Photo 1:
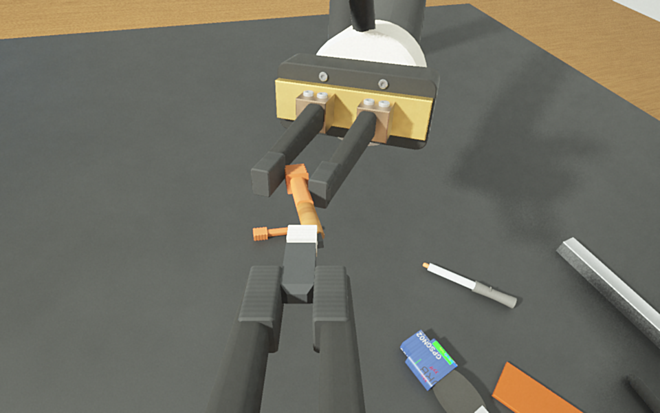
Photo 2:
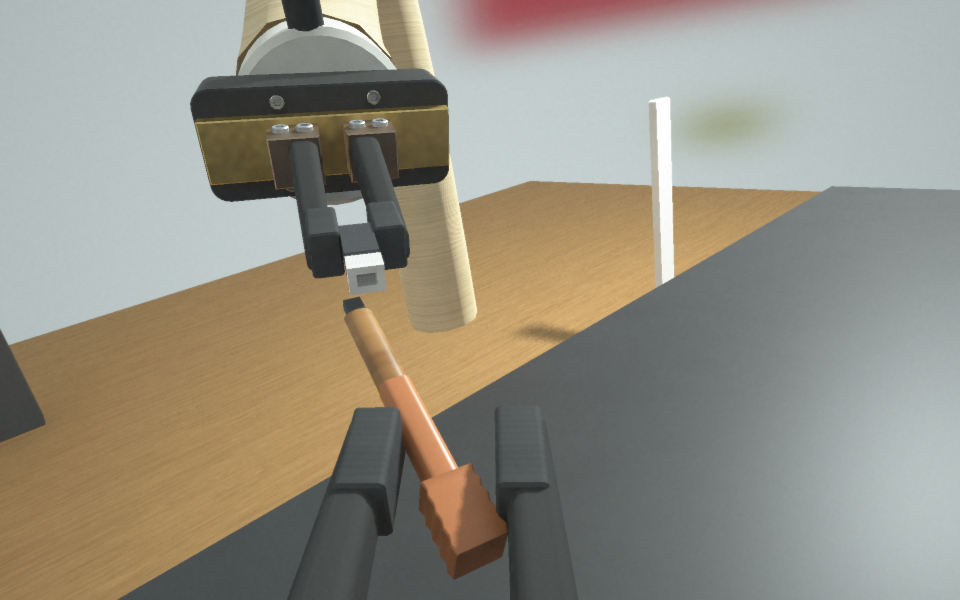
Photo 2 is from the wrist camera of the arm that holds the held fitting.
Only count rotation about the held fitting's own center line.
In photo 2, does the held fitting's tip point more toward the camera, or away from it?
Away
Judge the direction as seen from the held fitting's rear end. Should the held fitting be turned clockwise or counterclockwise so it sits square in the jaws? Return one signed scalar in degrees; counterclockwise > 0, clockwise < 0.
7.8
